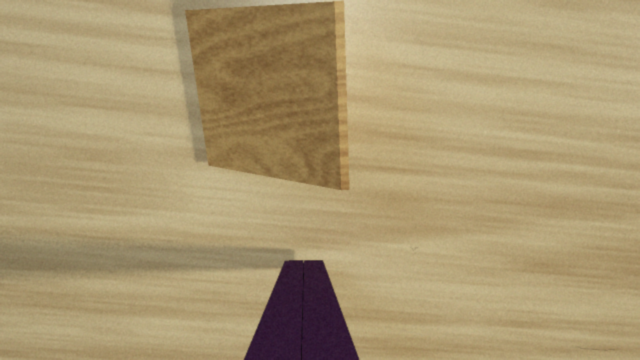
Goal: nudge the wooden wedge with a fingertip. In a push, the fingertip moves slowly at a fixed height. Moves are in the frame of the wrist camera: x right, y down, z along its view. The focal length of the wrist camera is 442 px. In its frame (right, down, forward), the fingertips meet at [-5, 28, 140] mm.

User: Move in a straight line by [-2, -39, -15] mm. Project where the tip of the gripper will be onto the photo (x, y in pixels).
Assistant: [293, 139]

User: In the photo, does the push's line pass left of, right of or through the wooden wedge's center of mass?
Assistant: Through it

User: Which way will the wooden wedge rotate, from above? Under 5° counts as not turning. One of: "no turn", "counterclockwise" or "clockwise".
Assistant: no turn
